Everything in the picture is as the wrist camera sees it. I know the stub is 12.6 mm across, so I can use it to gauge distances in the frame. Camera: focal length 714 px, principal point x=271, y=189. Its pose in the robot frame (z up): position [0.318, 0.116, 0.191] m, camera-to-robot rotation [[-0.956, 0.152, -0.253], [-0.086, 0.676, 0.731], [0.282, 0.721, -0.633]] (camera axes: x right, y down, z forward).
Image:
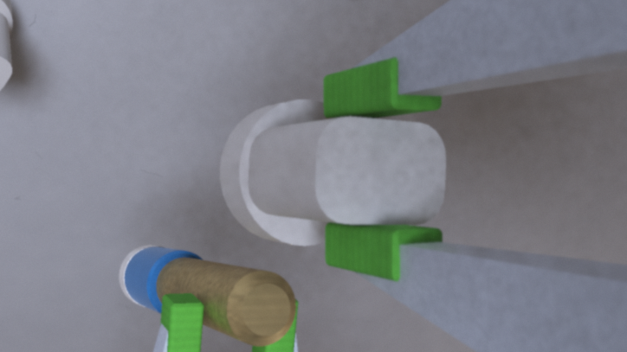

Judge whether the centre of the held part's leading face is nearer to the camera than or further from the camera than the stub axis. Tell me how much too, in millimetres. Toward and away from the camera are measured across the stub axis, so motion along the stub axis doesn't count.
1 mm further
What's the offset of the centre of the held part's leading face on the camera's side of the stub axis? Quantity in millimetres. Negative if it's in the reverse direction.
-1
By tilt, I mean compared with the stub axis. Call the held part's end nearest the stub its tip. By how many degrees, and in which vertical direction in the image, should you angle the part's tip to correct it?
3° down
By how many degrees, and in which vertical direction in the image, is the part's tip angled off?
3° up
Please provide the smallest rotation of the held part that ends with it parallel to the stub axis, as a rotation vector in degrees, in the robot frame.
[3, 0, 1]
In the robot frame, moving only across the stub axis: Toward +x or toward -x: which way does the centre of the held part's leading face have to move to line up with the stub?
+x
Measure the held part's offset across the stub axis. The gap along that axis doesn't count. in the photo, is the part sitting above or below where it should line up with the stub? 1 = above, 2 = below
1
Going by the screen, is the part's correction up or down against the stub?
The correction is down on the screen.
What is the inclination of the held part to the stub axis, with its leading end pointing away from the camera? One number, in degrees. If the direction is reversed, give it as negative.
-1
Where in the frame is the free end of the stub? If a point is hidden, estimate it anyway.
x=266, y=309
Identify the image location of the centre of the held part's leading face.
x=283, y=172
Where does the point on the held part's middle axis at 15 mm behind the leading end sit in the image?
x=328, y=172
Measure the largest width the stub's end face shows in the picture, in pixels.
53
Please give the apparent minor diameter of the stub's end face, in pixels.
47
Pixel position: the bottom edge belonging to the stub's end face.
x=265, y=336
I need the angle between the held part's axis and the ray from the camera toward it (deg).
26
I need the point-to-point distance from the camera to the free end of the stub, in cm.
11.9 cm
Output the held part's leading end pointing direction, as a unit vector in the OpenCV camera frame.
[-0.42, -0.02, 0.91]
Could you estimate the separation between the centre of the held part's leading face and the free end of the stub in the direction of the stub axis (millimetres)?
2
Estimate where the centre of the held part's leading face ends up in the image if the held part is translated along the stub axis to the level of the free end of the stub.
x=279, y=173
